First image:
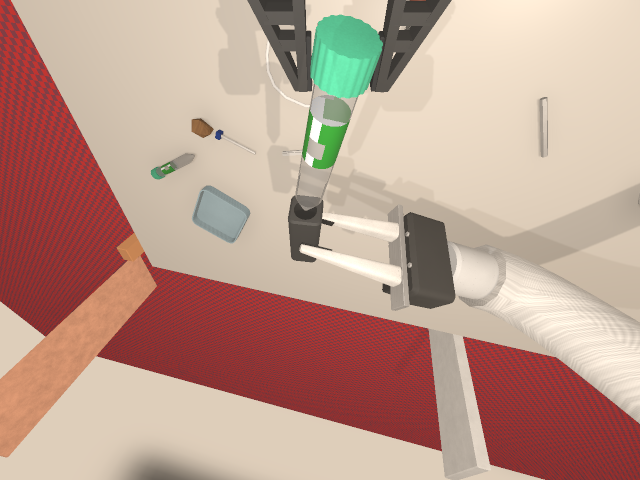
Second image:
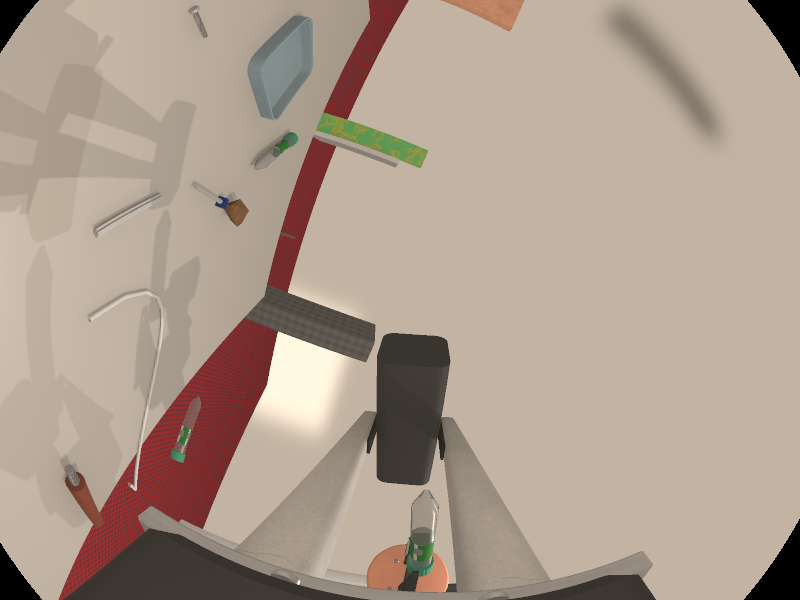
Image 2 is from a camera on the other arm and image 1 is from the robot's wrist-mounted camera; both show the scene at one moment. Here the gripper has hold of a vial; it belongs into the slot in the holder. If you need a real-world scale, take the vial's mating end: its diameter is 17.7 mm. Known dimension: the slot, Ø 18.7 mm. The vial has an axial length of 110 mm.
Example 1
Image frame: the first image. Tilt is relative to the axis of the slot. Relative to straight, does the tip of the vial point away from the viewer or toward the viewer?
away
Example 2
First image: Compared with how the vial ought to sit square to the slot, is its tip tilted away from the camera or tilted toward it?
Away from the camera
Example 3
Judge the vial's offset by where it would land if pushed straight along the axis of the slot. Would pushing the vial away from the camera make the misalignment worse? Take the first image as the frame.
No
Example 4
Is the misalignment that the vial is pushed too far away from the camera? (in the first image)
No
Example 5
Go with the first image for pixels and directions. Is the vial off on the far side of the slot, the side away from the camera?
No
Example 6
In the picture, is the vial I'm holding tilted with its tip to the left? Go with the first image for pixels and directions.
Yes
